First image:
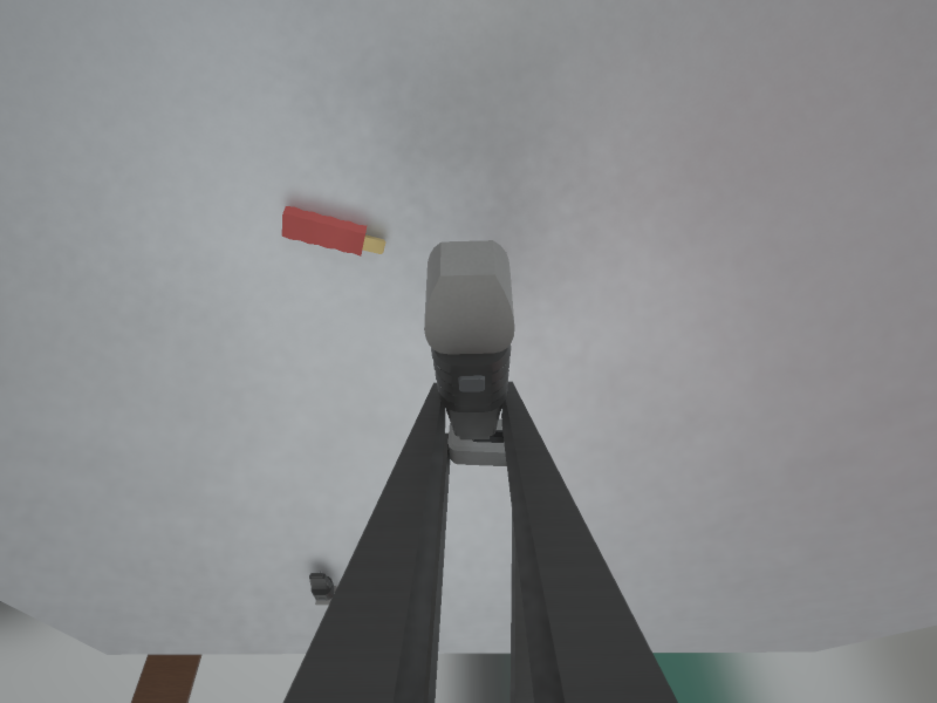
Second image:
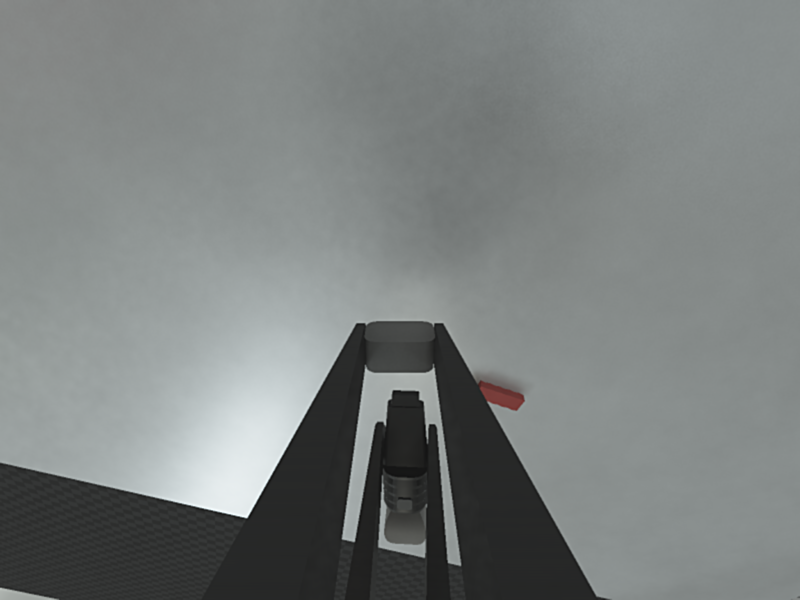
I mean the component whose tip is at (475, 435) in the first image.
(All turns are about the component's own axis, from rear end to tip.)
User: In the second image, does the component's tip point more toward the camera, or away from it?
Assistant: toward
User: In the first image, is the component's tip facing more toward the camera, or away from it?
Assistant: away
